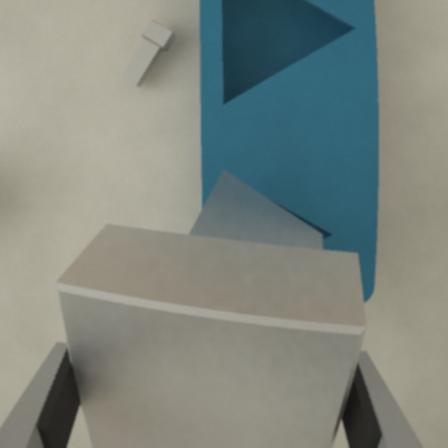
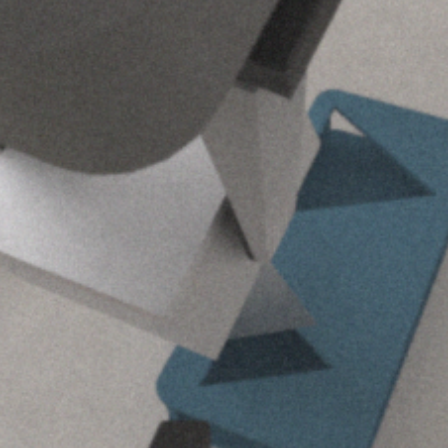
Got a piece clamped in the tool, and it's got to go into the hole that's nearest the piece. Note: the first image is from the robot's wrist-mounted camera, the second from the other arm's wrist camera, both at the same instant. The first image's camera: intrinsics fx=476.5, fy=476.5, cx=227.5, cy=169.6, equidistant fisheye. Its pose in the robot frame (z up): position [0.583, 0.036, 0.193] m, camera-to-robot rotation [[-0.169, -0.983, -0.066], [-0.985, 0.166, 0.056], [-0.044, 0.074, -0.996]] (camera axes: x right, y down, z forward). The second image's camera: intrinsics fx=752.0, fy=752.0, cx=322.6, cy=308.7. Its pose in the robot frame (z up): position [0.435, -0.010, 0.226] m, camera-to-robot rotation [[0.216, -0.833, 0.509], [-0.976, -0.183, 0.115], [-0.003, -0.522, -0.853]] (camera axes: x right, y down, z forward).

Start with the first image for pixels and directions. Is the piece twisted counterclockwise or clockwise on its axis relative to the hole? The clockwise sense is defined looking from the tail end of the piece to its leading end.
clockwise
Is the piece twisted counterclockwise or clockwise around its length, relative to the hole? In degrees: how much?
5 degrees clockwise
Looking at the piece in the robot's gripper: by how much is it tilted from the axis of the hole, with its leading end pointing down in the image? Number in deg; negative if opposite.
-16
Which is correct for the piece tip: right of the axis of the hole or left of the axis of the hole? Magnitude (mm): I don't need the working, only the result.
5.6 mm left
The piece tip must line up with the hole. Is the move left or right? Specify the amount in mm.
5.6 mm right
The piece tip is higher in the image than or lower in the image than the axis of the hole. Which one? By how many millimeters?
6.3 mm higher
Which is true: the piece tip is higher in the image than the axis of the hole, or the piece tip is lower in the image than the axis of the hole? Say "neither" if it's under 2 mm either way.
higher
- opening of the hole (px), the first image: [269, 235]
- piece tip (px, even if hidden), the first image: [255, 226]
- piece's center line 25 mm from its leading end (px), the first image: [245, 262]
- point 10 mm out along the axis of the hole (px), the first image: [270, 241]
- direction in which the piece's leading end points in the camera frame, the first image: [0.18, -0.34, 0.92]
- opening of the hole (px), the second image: [262, 343]
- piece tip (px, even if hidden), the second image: [251, 300]
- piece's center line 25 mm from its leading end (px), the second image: [222, 270]
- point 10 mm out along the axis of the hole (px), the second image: [260, 327]
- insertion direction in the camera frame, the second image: [0.00, 0.52, 0.85]
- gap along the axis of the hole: 13.3 mm
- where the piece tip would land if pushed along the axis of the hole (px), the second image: [254, 322]
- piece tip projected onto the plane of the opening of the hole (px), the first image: [255, 219]
